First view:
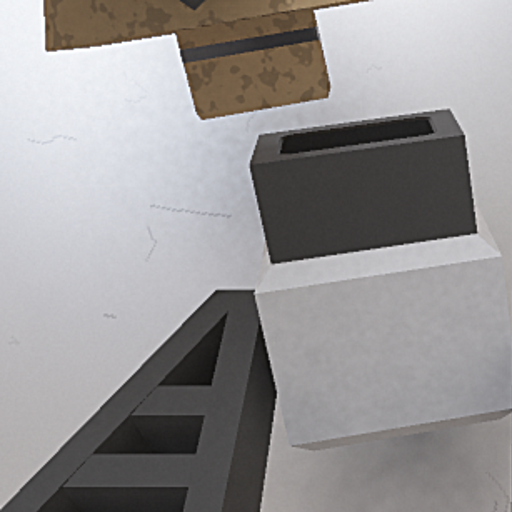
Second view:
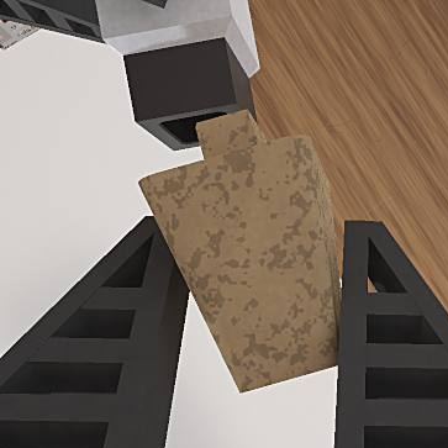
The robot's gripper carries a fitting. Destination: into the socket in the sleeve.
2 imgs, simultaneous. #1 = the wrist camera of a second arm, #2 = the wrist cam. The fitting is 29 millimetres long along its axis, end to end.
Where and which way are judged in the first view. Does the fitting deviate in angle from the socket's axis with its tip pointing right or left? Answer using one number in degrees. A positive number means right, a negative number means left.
+2.1
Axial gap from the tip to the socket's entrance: 0.0023 m
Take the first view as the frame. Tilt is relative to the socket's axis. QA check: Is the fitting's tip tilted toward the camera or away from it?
The tip is tilted 5.3° toward the camera.
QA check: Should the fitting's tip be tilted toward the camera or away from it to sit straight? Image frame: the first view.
The tip should be tilted 5.3° away from the camera.
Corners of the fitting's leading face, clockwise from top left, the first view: x=201, y=120, x=210, y=114, x=329, y=93, x=327, y=98
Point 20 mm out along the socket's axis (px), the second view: x=232, y=289
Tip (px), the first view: x=267, y=106
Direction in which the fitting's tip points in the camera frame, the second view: [-0.27, -0.96, 0.06]
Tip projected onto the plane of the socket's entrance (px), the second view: x=227, y=108
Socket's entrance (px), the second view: x=202, y=129
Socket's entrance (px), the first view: x=356, y=134
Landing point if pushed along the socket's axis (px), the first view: x=273, y=135
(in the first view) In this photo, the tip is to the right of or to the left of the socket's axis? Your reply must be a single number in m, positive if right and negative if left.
-0.0065
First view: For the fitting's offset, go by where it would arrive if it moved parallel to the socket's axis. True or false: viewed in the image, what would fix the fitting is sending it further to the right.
True
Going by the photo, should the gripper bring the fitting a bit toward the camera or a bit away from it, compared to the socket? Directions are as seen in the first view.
A bit toward the camera, 4.8 mm.
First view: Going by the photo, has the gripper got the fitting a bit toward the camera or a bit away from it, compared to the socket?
A bit away from the camera, 4.8 mm.
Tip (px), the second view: x=231, y=128
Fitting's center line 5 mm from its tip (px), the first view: x=252, y=42
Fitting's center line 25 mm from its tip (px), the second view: x=289, y=339
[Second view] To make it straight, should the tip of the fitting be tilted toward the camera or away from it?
The tip should be tilted 3.2° toward the camera.
